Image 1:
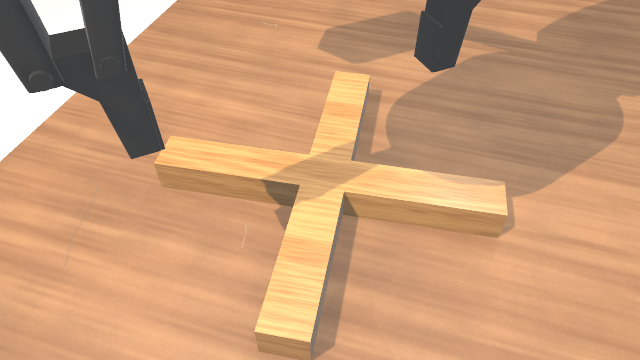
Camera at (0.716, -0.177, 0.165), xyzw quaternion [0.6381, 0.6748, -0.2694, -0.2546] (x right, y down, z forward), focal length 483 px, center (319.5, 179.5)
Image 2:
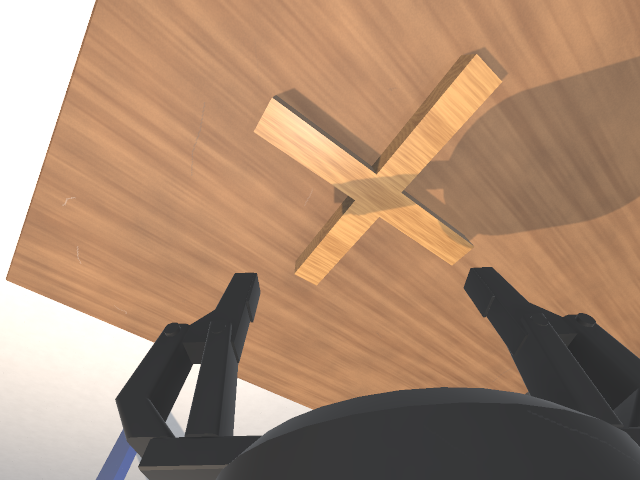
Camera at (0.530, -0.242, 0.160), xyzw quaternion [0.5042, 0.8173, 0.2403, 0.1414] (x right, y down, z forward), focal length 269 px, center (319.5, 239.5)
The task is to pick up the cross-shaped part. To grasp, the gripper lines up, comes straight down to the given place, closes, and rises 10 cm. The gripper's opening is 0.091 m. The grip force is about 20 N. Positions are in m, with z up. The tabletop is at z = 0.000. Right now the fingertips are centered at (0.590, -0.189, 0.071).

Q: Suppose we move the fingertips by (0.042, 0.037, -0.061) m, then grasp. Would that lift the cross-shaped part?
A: No.
